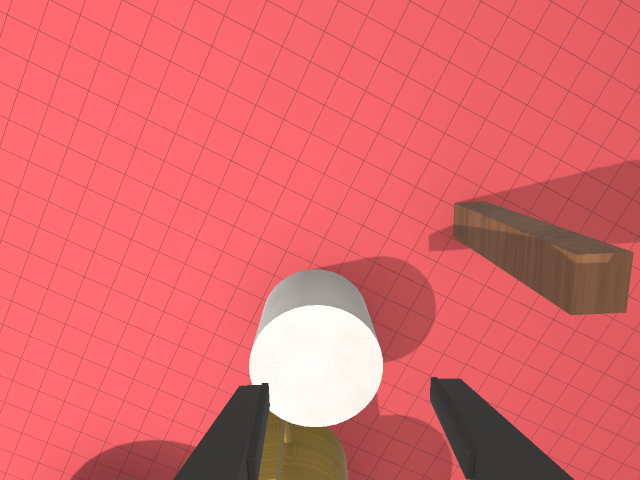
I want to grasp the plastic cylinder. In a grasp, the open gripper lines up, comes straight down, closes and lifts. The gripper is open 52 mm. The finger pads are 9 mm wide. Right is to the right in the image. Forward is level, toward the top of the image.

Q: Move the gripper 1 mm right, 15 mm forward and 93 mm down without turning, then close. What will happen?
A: The fingers miss it, and close on air.

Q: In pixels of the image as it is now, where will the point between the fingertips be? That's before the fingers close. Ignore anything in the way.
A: (337, 266)

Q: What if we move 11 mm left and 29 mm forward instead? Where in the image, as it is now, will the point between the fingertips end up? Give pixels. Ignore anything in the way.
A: (316, 307)

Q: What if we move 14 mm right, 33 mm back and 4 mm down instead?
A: (388, 470)

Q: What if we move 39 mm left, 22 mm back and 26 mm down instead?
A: (244, 405)

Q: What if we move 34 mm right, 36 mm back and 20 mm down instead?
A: (430, 443)

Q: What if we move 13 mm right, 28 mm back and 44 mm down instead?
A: (369, 391)

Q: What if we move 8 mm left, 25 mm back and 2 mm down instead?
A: (325, 454)

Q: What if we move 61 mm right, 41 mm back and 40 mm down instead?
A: (478, 422)

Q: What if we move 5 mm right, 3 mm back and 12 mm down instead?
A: (360, 379)
